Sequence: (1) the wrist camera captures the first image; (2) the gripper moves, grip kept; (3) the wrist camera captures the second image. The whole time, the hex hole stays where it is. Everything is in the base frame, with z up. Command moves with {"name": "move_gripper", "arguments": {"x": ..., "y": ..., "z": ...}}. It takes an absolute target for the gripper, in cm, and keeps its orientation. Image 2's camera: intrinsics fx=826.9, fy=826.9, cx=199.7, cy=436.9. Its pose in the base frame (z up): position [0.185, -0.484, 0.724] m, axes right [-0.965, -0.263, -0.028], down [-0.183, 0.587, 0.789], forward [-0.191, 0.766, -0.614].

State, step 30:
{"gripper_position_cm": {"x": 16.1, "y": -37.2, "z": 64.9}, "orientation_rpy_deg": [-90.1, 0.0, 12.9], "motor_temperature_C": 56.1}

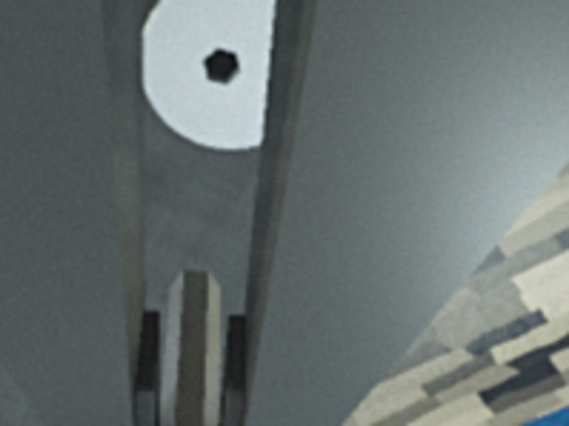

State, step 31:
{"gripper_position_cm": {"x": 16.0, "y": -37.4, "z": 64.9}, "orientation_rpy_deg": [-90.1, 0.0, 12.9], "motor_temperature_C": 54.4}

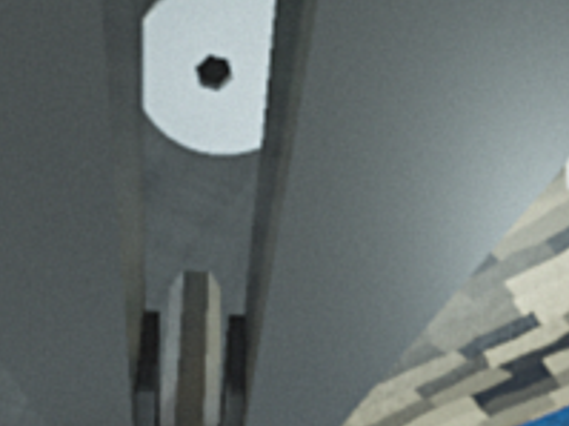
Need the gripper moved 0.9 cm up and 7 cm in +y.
{"name": "move_gripper", "arguments": {"x": 16.0, "y": -30.4, "z": 65.8}}
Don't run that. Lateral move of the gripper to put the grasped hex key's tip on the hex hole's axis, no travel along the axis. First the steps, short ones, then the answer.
Now at {"x": 16.0, "y": -37.4, "z": 64.9}
Move by {"x": -0.2, "y": 0.1, "z": 0.0}
x: 16.0 - 0.2 = 15.8
y: -37.4 + 0.1 = -37.3
z: 64.9 + 0.0 = 64.9
So: {"name": "move_gripper", "arguments": {"x": 15.8, "y": -37.3, "z": 64.9}}
